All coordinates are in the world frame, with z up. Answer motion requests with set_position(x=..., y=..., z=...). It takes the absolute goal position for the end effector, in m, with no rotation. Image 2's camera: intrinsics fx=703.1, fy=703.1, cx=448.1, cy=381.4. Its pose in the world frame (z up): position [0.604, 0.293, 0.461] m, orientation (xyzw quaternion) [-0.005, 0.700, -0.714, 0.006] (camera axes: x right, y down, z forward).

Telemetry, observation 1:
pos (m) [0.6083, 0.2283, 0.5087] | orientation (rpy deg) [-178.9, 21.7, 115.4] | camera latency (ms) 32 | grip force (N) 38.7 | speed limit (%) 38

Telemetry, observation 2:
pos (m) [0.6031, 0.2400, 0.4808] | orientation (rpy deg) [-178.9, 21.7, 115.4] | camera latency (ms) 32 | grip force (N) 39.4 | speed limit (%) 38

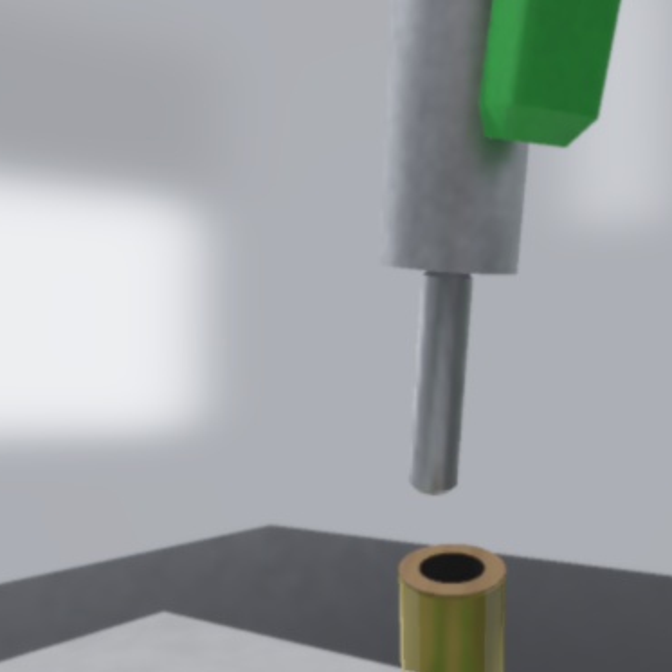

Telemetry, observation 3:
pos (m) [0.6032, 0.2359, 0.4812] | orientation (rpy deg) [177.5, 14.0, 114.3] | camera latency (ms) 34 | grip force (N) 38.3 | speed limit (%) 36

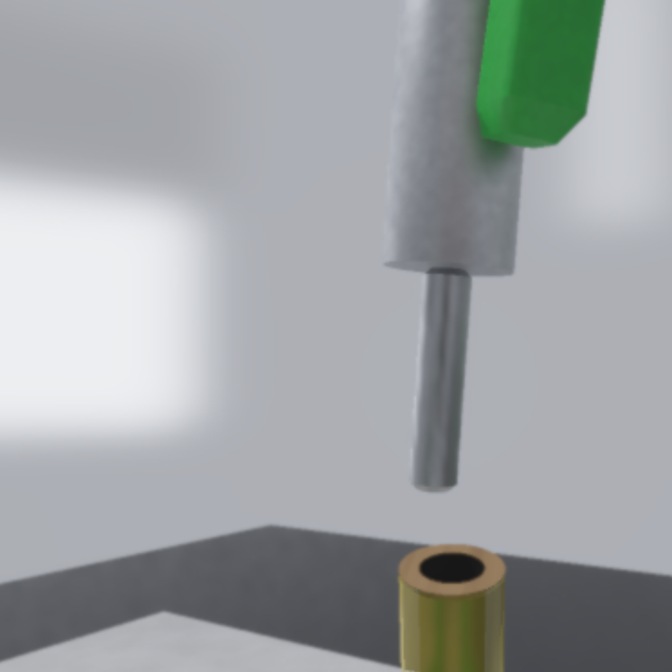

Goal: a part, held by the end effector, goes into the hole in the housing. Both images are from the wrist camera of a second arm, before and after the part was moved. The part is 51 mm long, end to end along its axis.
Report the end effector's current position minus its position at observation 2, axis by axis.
[0.0001, -0.0041, 0.0004]
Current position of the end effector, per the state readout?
[0.6032, 0.2359, 0.4812]
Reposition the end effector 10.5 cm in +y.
set_position(x=0.6032, y=0.3409, z=0.4812)
